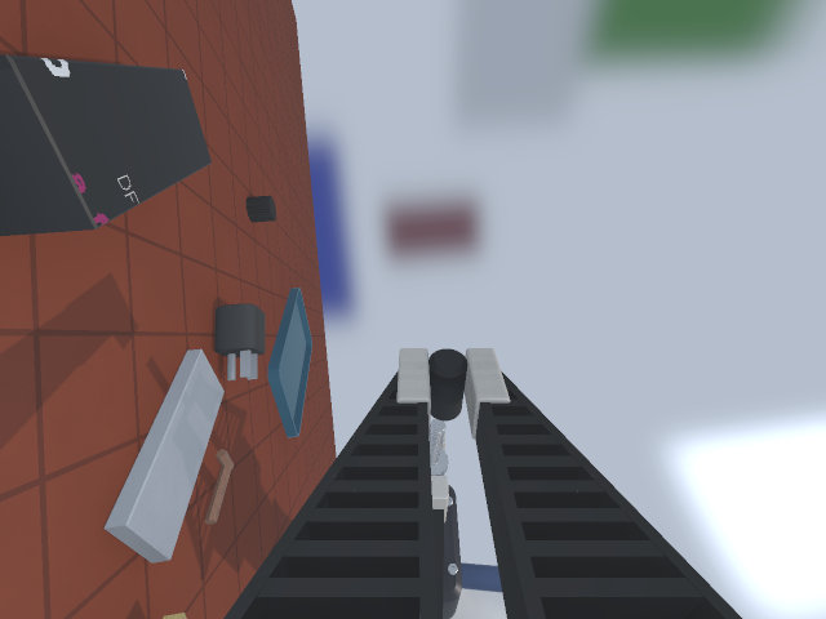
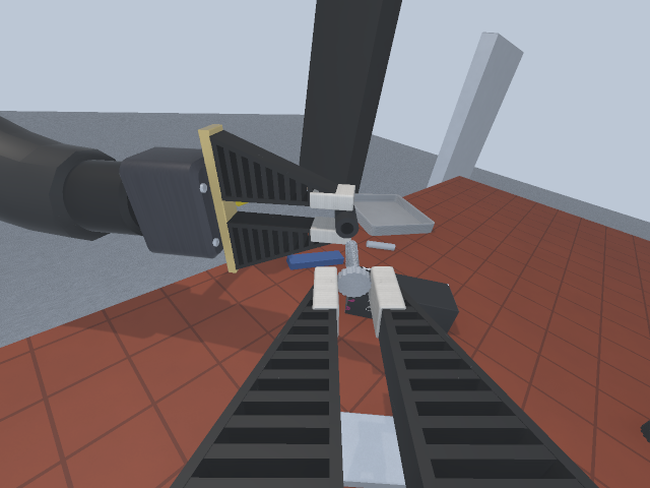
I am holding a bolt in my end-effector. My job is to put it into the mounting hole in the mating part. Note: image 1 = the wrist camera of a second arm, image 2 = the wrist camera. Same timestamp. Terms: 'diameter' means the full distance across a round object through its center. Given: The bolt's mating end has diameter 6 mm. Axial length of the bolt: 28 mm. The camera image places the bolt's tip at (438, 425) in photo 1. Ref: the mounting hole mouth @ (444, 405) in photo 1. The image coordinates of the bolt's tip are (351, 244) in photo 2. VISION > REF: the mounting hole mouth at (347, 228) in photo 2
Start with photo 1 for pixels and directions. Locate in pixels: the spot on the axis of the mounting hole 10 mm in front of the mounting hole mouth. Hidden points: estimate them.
(442, 422)

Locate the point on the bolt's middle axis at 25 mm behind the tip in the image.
(431, 460)

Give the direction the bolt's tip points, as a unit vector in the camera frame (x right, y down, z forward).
[0.07, -0.79, -0.61]

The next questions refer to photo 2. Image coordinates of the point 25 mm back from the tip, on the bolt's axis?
(353, 280)

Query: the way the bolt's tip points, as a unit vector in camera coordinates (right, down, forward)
[0.03, -0.60, 0.80]

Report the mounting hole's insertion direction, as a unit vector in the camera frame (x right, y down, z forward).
[0.01, -0.54, 0.84]

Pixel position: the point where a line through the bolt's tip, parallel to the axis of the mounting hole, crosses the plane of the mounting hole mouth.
(349, 230)

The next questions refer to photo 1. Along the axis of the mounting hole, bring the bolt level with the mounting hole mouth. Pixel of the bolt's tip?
(440, 402)

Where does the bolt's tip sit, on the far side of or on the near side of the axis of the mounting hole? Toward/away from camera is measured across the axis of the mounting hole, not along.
far side

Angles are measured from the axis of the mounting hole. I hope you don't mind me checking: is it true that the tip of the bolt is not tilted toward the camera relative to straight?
Yes

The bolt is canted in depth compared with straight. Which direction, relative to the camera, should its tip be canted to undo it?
Toward the camera

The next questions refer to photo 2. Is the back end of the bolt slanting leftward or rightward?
It slants leftward.

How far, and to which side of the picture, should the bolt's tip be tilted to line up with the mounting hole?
2° to the left
